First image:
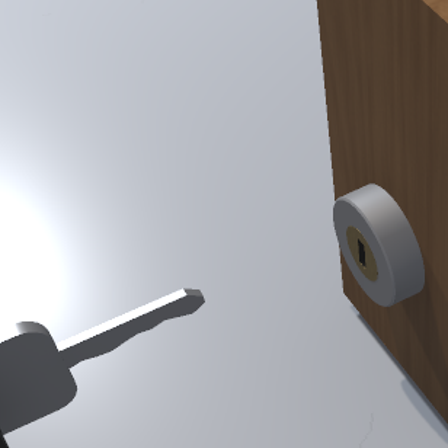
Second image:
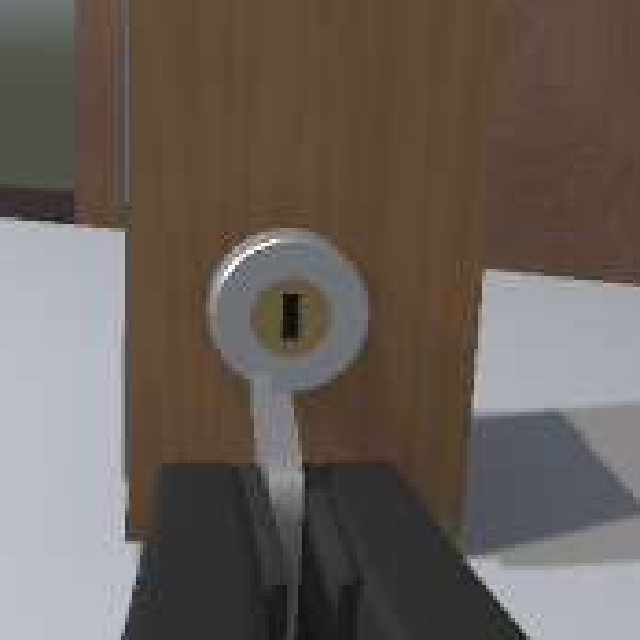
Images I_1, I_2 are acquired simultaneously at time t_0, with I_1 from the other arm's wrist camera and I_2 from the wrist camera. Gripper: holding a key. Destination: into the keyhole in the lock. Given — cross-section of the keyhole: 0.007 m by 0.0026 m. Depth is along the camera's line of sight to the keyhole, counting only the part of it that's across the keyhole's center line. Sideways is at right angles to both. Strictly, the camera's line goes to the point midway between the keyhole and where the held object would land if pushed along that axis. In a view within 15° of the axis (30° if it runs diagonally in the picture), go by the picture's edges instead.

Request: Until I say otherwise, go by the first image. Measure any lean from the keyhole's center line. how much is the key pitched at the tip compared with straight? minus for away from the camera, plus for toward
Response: +4°
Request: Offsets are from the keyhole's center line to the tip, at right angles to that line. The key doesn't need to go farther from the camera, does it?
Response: No, it doesn't.
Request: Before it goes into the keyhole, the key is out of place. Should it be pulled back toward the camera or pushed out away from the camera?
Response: Pulled back
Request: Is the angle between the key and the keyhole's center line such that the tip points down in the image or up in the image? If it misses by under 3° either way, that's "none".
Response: none
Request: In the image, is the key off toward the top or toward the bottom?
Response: Top
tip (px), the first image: (202, 295)
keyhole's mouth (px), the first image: (361, 253)
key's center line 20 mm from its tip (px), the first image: (107, 337)
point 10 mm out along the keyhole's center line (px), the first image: (319, 273)
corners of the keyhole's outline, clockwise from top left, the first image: (357, 237), (364, 245), (366, 269), (359, 261)
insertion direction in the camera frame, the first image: [0.85, -0.44, 0.30]
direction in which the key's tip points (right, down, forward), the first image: [0.87, -0.42, 0.24]
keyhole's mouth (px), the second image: (291, 317)
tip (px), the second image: (259, 386)
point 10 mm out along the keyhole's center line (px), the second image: (299, 335)
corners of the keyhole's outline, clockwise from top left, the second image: (283, 294), (300, 294), (298, 339), (281, 339)
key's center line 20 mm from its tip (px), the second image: (266, 450)
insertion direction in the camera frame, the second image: [0.00, -0.23, 0.97]
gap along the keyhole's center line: 32.2 mm
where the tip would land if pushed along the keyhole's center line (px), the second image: (239, 318)
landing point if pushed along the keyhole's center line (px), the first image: (342, 231)
